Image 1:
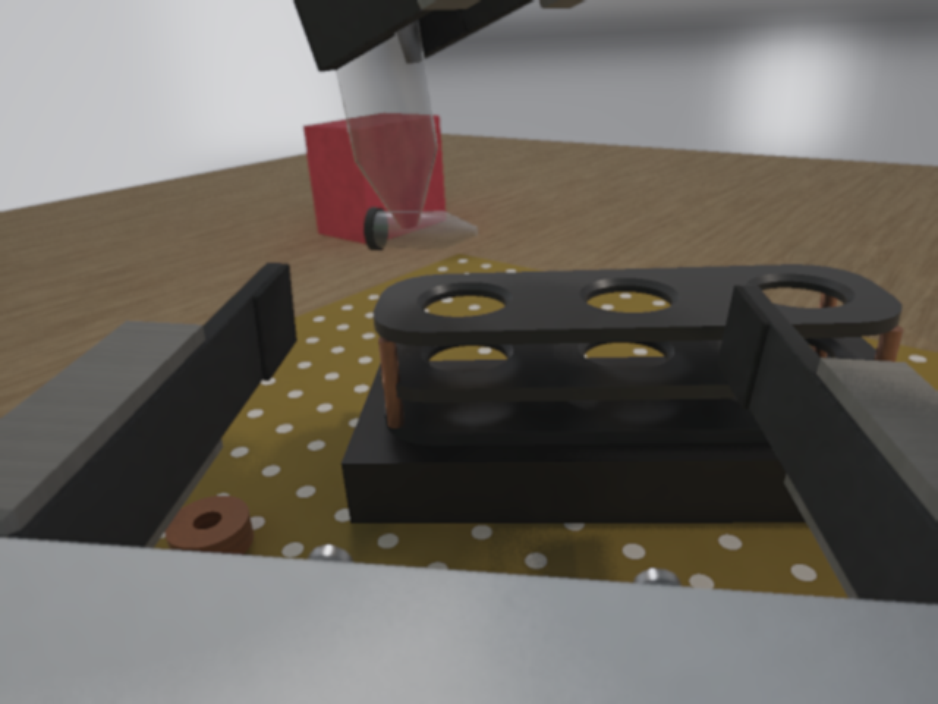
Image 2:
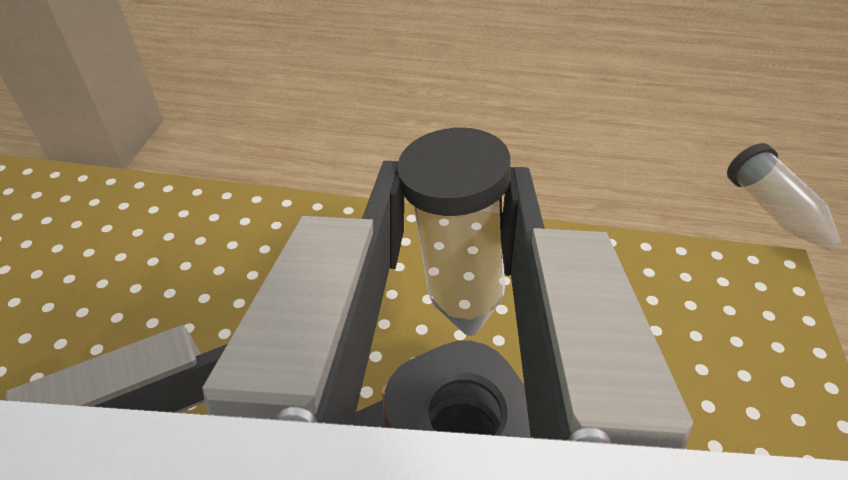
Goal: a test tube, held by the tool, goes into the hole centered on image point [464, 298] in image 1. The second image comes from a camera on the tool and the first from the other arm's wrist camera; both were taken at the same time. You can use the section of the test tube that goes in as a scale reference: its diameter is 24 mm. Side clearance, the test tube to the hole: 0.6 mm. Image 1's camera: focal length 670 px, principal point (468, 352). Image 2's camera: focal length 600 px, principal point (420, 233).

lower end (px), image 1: (409, 225)
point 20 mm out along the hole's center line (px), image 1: (460, 232)
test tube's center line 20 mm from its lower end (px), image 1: (397, 159)
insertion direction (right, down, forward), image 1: [0.05, 0.90, 0.43]
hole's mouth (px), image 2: (465, 409)
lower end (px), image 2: (470, 328)
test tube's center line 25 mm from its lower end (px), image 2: (465, 280)
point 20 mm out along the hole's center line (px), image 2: (468, 378)
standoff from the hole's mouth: 20.1 mm
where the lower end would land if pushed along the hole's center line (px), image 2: (467, 360)
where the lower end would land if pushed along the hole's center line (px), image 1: (414, 287)
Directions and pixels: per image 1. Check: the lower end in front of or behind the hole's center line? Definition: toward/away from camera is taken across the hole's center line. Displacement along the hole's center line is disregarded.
behind
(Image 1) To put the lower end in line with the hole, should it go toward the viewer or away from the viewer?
toward
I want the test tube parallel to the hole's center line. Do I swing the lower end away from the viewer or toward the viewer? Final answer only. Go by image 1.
toward
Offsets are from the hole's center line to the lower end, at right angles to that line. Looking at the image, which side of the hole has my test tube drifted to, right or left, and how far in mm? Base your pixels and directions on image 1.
Left, 14.9 mm
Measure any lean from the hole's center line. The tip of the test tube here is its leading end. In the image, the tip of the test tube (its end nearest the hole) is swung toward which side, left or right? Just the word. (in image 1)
right
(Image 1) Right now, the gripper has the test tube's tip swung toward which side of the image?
Right
